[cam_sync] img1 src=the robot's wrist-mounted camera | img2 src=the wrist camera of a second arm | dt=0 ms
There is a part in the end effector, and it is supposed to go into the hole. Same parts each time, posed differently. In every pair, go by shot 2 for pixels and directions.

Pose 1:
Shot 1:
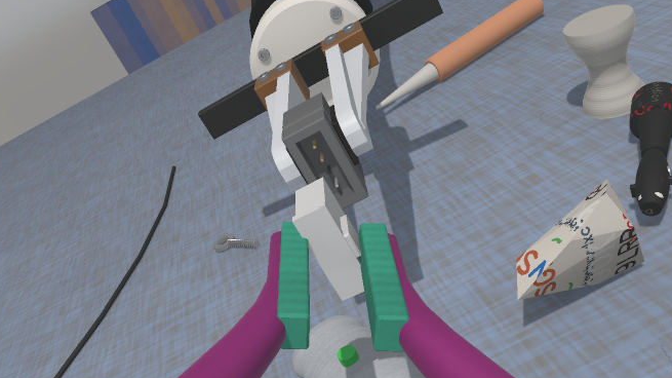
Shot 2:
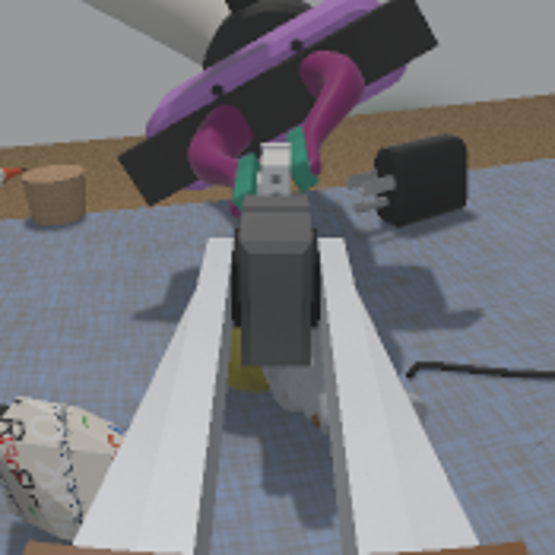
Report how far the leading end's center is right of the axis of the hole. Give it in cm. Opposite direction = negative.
+0.01
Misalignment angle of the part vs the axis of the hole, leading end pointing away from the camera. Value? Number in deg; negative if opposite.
0.0
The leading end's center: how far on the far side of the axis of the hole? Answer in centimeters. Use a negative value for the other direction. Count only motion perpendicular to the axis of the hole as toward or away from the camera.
+0.01
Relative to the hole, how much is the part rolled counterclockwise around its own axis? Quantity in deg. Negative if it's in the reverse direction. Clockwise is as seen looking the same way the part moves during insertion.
0.0
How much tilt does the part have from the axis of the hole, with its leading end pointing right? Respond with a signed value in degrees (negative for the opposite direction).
0.0
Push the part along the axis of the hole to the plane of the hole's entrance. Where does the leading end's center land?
[276, 254]
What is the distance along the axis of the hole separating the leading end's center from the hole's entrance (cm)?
2.79 cm

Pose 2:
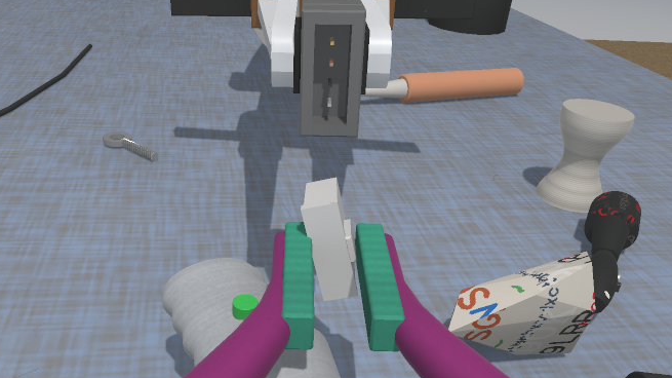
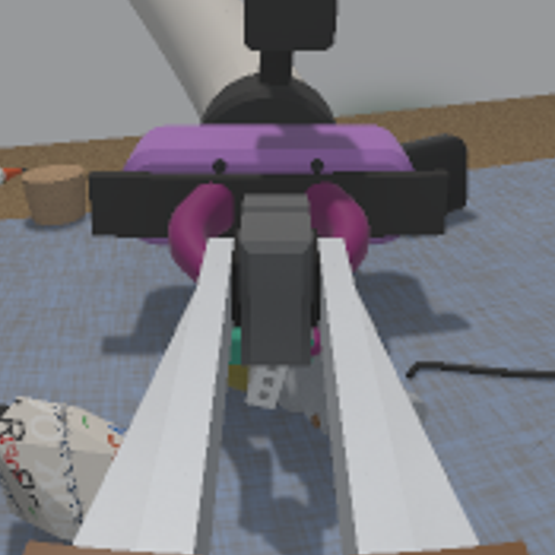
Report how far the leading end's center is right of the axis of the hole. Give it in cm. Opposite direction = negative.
-0.10
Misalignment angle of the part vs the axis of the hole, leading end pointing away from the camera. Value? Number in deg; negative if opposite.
+1.7
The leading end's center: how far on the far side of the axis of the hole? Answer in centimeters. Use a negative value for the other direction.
+3.13
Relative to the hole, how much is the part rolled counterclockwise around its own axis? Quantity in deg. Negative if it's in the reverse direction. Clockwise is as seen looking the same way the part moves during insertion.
+14.2
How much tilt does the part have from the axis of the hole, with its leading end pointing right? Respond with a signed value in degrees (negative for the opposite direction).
-2.3
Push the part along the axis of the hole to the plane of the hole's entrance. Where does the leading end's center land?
[270, 380]
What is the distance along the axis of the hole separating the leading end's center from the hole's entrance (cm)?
0.24 cm

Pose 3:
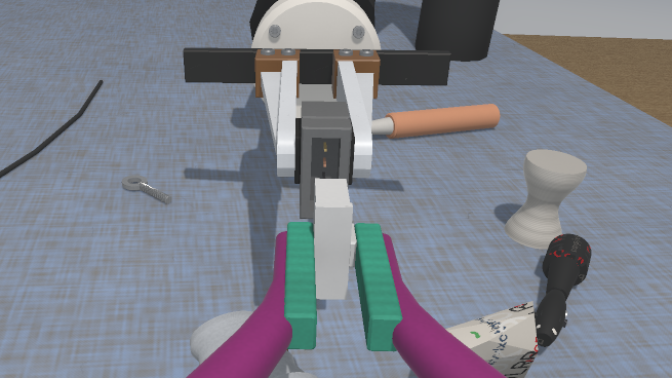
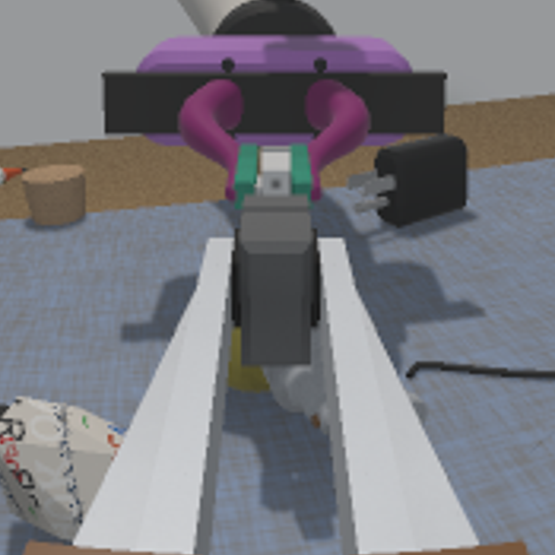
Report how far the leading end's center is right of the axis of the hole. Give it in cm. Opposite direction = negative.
0.00
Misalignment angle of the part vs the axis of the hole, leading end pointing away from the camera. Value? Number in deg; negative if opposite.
0.0
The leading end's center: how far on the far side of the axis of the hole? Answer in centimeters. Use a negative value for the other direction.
0.00
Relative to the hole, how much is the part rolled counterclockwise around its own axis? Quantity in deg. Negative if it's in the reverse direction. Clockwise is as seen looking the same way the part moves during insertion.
0.0
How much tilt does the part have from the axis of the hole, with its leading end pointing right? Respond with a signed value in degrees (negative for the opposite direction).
0.0
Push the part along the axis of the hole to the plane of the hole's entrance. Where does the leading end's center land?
[275, 253]
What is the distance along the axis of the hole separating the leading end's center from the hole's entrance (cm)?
2.41 cm

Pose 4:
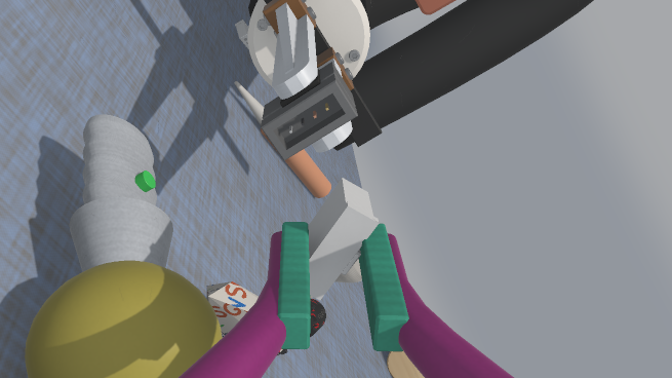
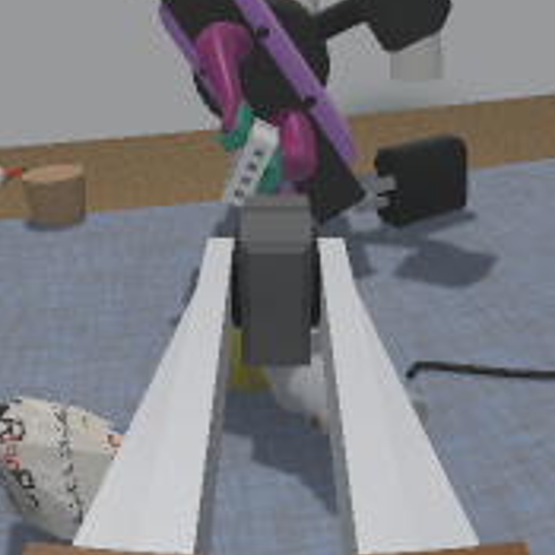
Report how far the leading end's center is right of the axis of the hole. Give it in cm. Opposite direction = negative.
-0.71
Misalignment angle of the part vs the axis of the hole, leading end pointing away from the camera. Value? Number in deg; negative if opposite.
0.0
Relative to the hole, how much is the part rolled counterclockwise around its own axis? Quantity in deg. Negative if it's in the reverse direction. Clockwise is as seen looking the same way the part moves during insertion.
+25.8
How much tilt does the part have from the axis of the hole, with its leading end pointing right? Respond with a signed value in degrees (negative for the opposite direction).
0.0
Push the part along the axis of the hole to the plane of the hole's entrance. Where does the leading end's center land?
[240, 251]
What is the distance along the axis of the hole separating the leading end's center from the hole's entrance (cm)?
4.93 cm

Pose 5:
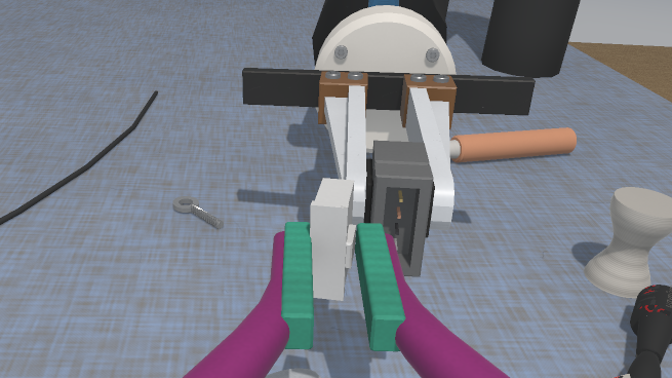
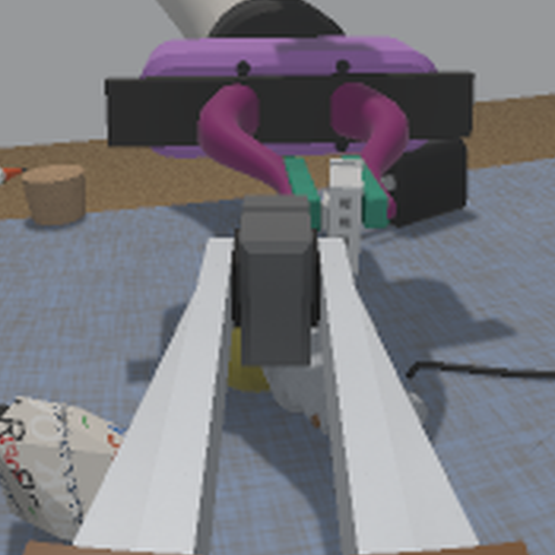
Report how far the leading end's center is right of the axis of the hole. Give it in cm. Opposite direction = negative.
+1.43
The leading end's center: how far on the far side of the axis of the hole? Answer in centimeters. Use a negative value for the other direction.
-0.16
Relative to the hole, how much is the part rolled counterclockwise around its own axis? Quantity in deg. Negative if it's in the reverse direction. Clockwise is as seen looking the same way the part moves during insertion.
+0.7
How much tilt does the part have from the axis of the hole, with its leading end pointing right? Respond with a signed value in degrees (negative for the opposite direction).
-5.1
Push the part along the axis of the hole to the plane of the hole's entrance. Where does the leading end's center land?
[345, 238]
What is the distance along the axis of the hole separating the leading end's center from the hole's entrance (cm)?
0.35 cm
